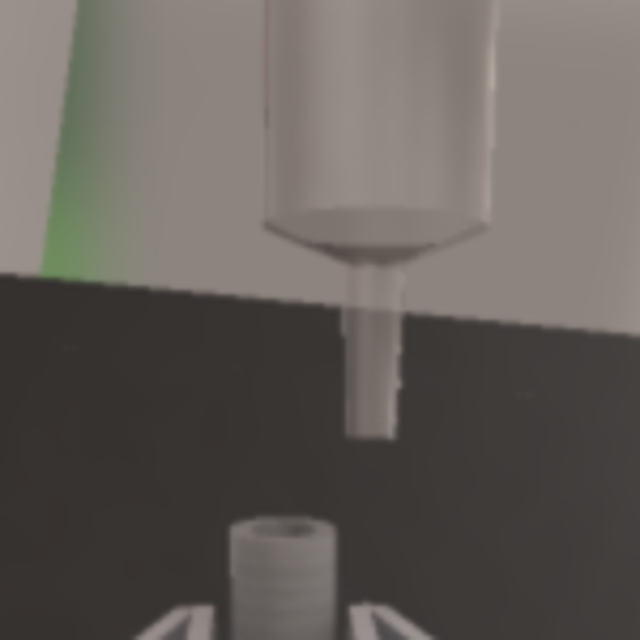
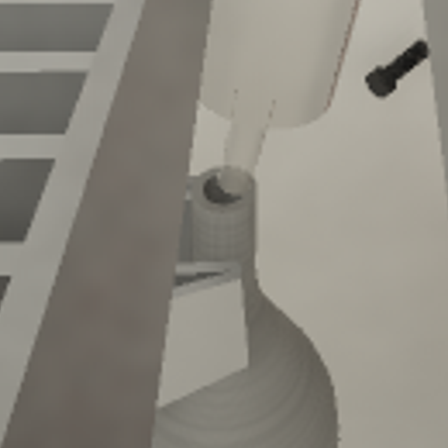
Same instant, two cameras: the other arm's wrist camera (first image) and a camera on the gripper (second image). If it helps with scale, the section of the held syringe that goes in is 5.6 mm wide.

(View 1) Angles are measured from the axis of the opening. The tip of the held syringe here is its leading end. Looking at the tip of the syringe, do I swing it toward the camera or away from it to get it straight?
Away

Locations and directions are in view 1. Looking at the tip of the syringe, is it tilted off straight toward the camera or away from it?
Toward

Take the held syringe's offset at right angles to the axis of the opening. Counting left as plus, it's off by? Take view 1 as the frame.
-8.0 mm

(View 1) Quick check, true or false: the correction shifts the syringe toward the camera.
True
